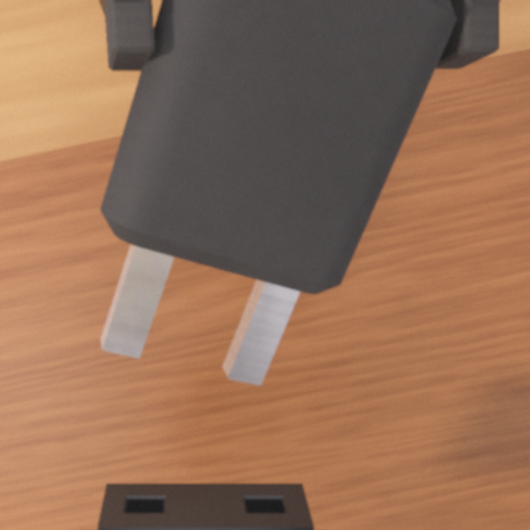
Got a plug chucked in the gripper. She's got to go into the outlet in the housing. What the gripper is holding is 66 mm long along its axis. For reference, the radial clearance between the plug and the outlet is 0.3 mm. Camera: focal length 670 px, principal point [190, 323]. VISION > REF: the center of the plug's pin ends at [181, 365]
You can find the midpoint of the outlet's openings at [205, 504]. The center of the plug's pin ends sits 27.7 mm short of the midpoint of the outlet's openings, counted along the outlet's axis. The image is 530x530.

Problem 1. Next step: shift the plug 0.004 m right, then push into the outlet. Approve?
Not yet. Swing the plug's rear end 19 deg left, pivoting on its tip. Roll it 12 deg clockwise, as seen from its rear end. Then make that move, and guide it straight in.
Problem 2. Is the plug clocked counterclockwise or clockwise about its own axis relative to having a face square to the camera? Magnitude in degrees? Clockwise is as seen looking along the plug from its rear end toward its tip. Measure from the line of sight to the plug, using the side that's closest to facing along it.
19 deg counterclockwise
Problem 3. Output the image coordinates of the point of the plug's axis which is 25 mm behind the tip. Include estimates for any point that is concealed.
[232, 227]
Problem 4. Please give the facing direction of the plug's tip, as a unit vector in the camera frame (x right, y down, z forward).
[-0.32, 0.89, 0.33]
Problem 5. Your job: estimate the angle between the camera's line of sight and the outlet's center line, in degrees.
55
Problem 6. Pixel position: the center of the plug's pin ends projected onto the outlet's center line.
[206, 365]
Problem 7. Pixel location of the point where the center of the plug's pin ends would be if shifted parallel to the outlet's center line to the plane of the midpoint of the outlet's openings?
[182, 504]
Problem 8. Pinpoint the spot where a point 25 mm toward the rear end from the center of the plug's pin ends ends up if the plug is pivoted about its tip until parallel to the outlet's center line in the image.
[180, 218]
